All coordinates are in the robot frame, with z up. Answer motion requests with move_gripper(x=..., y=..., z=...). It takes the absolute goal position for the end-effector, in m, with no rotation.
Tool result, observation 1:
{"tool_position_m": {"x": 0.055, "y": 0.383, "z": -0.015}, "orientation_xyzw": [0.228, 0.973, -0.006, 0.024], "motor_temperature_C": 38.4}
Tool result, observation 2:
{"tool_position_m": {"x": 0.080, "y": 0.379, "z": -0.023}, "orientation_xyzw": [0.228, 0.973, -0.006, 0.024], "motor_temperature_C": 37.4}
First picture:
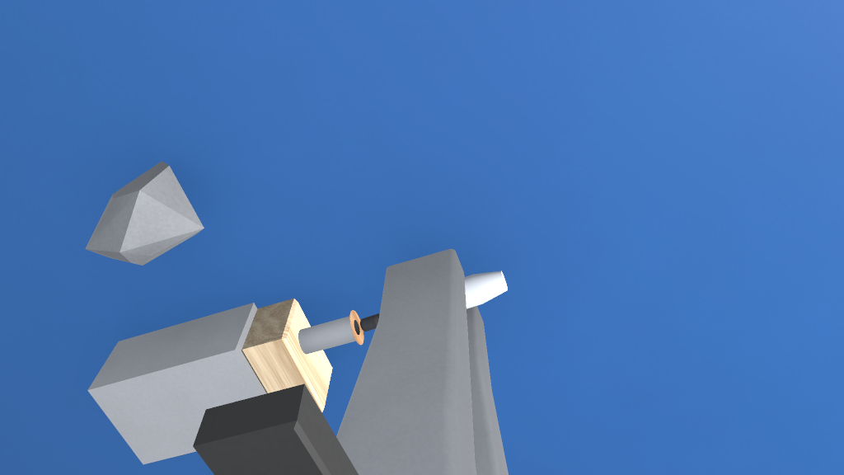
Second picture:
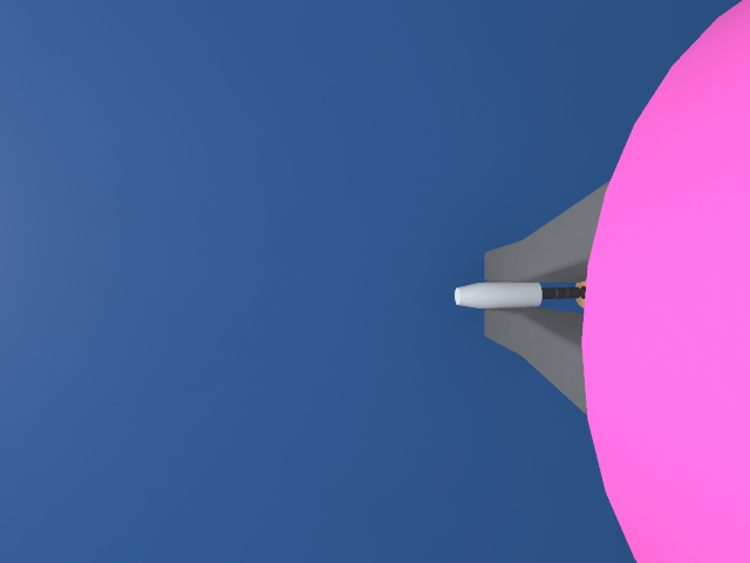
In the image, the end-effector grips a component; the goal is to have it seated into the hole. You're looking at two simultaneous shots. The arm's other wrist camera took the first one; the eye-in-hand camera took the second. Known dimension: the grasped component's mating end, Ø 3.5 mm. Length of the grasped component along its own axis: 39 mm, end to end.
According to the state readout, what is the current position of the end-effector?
{"x": 0.080, "y": 0.379, "z": -0.023}
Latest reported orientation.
[0.228, 0.973, -0.006, 0.024]
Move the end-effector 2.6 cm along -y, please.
move_gripper(x=0.080, y=0.353, z=-0.023)
